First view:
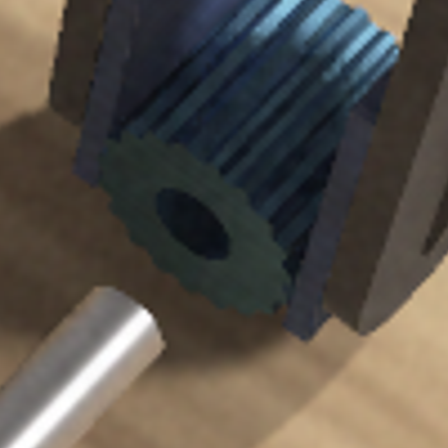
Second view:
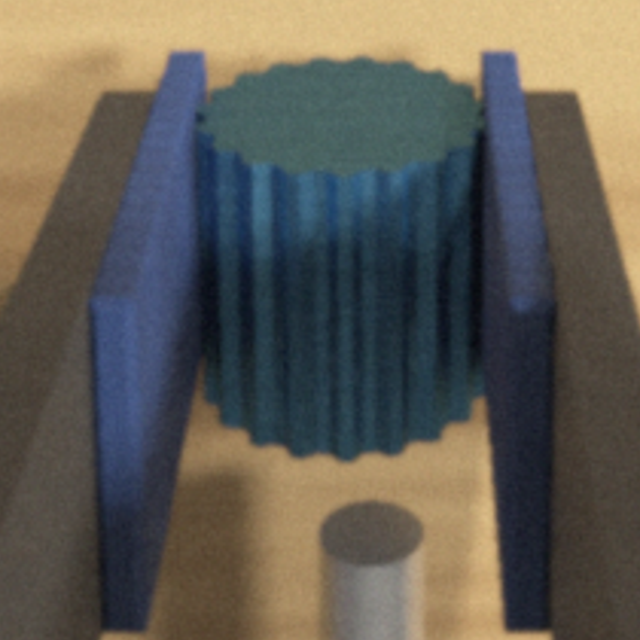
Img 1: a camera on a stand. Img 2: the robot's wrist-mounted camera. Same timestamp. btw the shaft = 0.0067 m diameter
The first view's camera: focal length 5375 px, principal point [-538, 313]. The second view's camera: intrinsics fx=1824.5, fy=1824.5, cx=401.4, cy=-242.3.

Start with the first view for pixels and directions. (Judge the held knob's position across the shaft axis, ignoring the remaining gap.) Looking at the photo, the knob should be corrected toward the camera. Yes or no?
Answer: Yes

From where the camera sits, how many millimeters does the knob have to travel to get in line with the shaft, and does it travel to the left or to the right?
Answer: 1.3 mm, to the right

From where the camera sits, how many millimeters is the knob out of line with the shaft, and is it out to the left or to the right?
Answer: 1.3 mm, to the left

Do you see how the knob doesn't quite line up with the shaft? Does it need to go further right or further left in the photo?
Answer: It needs to go further right.
